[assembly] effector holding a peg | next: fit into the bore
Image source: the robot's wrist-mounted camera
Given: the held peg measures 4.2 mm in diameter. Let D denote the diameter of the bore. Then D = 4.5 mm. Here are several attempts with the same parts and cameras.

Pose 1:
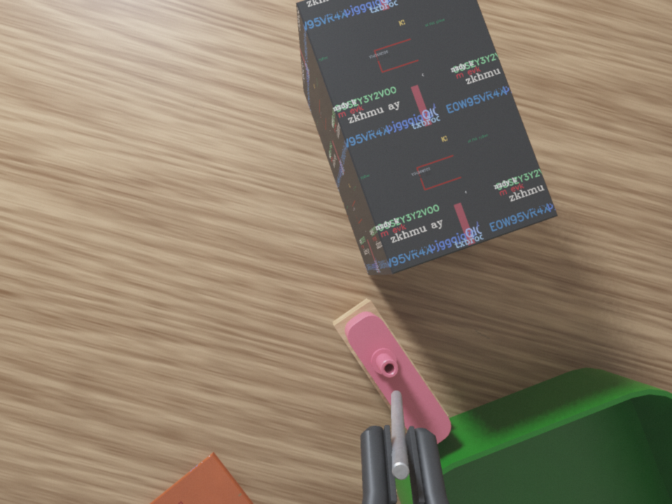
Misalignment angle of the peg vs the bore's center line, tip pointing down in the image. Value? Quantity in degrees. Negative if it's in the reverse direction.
0
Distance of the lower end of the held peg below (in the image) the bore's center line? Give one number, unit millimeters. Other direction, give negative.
6.4
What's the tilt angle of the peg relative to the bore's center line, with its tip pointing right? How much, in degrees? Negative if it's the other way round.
9
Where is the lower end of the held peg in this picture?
x=396, y=395
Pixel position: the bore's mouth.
x=389, y=368

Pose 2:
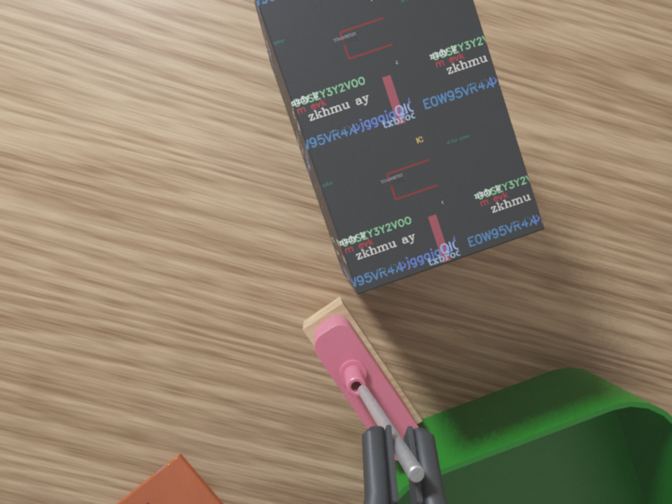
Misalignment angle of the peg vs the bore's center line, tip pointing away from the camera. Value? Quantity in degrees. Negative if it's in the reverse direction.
2
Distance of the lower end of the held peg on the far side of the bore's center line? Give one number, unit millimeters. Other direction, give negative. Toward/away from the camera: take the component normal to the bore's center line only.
-0.9
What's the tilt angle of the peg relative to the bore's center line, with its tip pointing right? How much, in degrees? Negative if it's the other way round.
-6
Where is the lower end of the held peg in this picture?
x=362, y=390
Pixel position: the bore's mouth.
x=356, y=387

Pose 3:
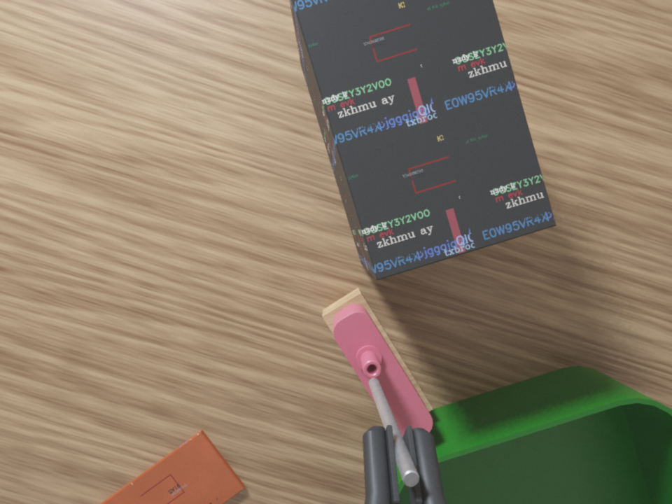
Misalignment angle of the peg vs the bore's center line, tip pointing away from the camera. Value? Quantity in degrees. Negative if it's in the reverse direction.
-1
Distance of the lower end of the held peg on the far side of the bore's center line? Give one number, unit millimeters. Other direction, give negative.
-0.9
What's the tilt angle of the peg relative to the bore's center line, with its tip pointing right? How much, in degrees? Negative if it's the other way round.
-2
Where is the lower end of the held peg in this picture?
x=373, y=382
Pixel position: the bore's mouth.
x=372, y=369

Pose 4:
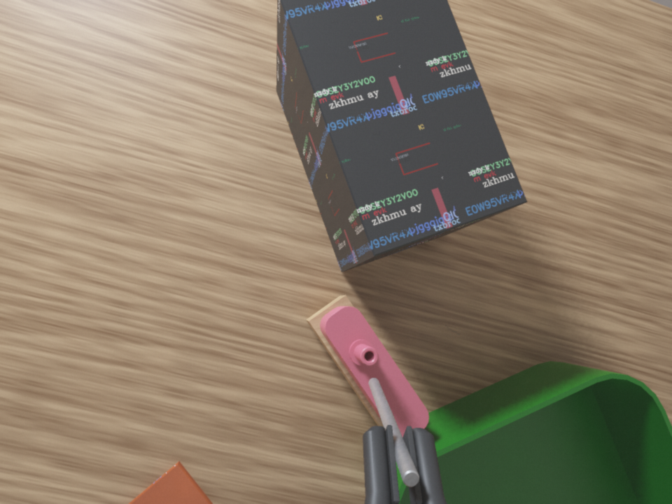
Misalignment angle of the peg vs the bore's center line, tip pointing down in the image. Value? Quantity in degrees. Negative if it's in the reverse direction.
-10
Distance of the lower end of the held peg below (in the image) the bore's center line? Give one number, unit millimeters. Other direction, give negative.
8.4
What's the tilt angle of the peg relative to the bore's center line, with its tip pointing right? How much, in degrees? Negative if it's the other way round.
5
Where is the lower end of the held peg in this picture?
x=373, y=382
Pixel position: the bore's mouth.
x=369, y=356

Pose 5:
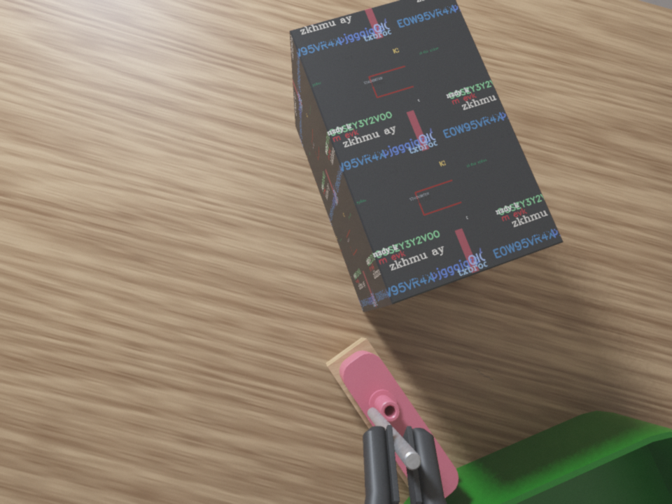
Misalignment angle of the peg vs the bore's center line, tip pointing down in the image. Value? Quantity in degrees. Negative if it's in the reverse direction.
1
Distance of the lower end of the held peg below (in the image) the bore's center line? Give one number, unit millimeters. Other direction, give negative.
-0.2
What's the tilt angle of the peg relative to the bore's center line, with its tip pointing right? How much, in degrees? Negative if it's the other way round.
0
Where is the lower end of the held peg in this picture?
x=372, y=412
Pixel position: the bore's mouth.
x=390, y=411

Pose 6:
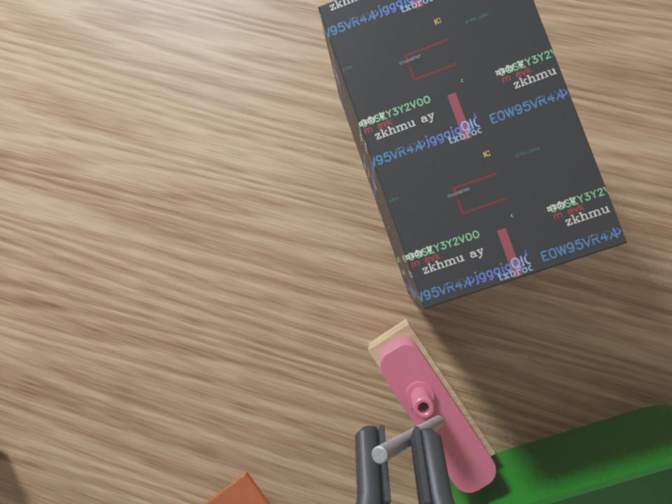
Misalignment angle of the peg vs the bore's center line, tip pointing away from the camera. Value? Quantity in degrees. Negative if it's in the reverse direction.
18
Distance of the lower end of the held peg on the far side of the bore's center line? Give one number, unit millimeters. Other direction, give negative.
3.8
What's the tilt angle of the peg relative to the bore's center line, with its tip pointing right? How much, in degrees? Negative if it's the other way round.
15
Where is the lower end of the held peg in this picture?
x=439, y=421
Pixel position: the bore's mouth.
x=423, y=408
